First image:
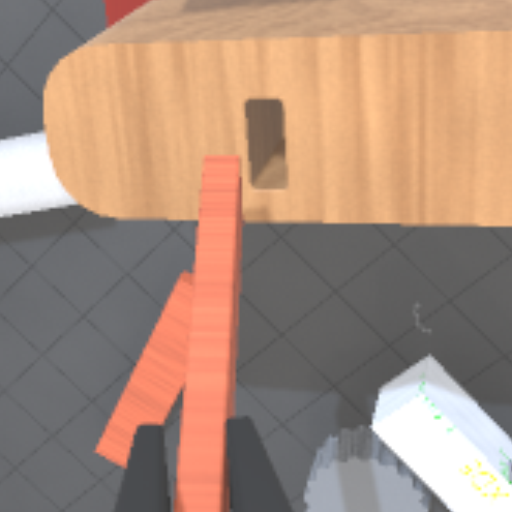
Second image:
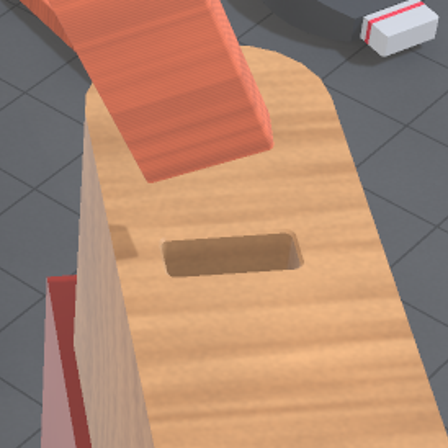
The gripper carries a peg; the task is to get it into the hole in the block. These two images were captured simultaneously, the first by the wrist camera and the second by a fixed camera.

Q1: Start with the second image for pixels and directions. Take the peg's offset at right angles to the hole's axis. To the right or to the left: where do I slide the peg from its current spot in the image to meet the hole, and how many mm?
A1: To the right, 3.8 mm

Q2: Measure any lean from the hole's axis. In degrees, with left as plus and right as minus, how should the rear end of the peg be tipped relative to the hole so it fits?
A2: -20°

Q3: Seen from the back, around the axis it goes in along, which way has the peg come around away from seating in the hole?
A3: Clockwise

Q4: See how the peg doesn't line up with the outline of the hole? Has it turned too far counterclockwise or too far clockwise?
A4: clockwise

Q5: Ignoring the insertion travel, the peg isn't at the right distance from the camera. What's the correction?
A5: Bring it closer to the camera.

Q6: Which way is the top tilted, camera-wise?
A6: Toward the camera.

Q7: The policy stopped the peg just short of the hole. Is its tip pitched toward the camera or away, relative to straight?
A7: Its tip is pitched away from the camera.

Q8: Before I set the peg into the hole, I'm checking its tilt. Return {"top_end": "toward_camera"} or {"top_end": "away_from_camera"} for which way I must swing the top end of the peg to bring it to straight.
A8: {"top_end": "away_from_camera"}
